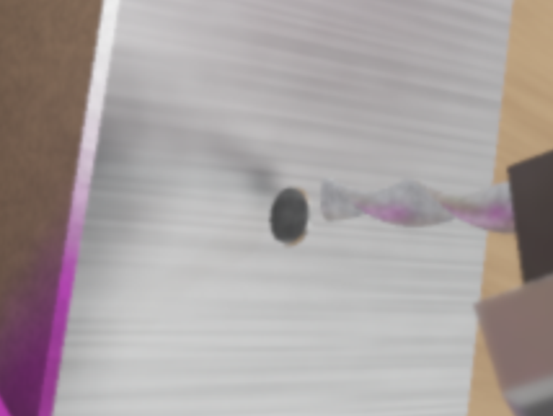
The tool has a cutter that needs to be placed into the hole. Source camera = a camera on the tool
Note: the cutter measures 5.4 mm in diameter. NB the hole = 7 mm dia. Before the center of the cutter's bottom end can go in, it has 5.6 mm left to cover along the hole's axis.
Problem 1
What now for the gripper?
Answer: Tilt the cutter's tail end 7 deg toward the bottom of the picture and 3 deg further from the camera, pivoting on its leading end. Shift the cutter 3.1 mm toward the bottom of the picture. Then slide it straight in.
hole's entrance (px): [291, 216]
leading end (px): [327, 199]
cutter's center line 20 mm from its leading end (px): [456, 205]
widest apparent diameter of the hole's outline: 56 px
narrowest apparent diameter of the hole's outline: 39 px
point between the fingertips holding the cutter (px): [549, 189]
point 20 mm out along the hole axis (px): [415, 247]
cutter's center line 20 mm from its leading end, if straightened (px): [459, 228]
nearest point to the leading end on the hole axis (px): [323, 224]
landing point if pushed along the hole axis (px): [295, 192]
